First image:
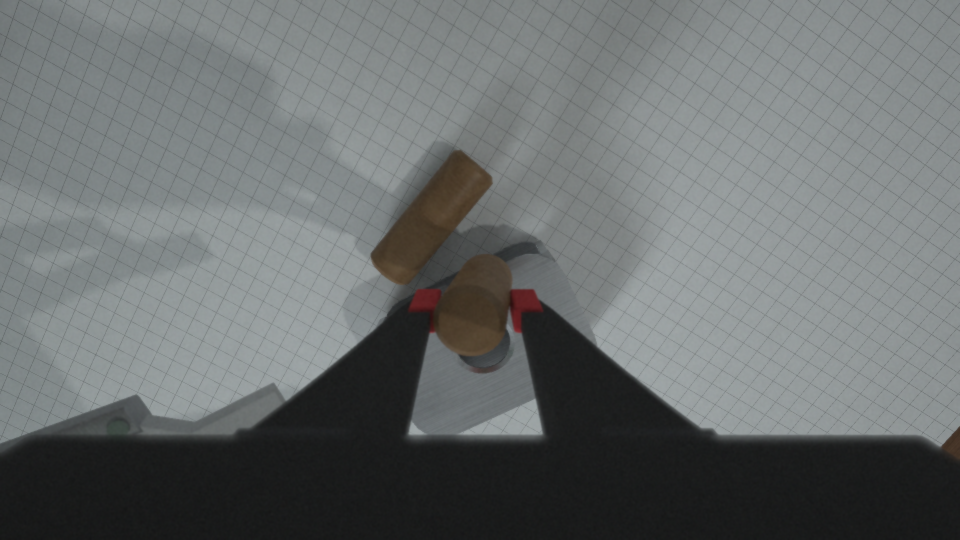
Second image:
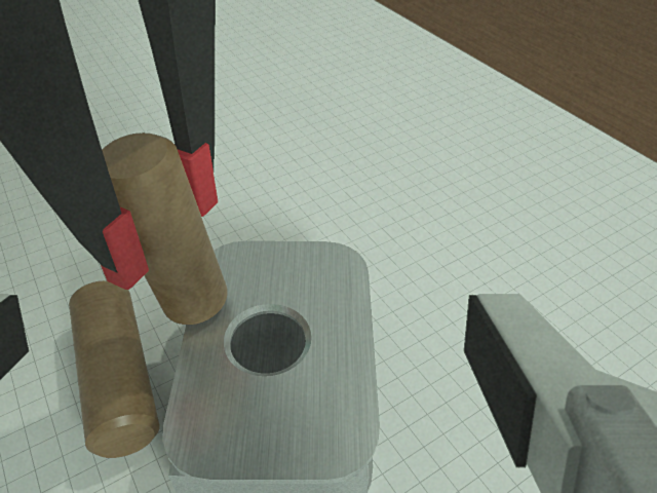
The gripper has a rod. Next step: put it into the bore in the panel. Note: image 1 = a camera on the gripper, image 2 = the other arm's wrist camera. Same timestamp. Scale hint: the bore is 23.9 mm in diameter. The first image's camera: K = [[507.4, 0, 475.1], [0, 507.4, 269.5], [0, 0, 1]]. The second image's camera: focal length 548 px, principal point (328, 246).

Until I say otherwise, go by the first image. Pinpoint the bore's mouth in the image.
(482, 343)
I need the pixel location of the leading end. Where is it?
(485, 279)
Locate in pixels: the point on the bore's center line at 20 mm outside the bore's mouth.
(483, 363)
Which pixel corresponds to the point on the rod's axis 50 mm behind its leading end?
(473, 312)
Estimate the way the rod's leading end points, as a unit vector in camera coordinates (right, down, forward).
[0.10, -0.19, 0.98]
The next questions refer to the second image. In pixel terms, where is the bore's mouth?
(267, 338)
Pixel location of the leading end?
(196, 300)
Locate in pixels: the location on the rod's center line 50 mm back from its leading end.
(146, 188)
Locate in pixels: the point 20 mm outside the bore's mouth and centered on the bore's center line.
(263, 297)
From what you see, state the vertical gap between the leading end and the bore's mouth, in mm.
1 mm
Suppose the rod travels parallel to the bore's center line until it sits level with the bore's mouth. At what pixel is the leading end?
(196, 302)
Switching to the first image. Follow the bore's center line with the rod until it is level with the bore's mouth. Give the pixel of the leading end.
(485, 278)
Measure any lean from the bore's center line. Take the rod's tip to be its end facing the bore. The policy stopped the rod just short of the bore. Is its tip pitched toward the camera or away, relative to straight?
Its tip is pitched away from the camera.
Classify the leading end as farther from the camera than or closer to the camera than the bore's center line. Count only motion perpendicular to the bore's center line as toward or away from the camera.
Closer
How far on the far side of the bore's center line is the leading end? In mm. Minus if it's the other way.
-28
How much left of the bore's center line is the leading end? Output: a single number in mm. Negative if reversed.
-3
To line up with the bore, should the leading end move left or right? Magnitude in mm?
Left, 3 mm
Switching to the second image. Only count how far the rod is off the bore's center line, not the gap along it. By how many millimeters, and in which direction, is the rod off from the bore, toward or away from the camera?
20 mm away from the camera
